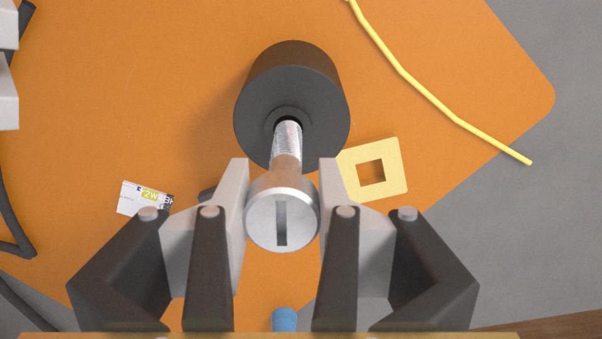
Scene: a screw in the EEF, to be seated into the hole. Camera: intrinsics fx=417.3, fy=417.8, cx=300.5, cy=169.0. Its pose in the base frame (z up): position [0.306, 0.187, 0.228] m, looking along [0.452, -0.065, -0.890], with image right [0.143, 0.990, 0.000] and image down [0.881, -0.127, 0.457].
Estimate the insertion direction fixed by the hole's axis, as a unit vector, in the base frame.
[0.00, 0.00, -1.00]

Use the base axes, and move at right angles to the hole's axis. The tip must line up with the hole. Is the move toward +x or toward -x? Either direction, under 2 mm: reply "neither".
neither

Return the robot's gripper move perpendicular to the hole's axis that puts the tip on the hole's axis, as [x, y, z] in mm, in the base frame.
[-1.2, 0.2, 0.0]

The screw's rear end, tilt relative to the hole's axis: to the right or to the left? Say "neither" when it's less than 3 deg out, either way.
neither

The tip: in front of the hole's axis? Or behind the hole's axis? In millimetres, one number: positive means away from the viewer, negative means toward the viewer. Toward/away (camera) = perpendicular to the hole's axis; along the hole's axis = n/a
1.3
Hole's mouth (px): (288, 129)
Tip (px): (288, 132)
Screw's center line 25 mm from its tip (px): (286, 157)
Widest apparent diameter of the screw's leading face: 27 px
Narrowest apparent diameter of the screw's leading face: 25 px
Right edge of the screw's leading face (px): (301, 133)
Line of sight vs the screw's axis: 22 deg
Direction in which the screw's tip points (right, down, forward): [0.00, -0.46, 0.89]
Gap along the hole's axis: 0.2 mm
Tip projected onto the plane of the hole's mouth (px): (288, 132)
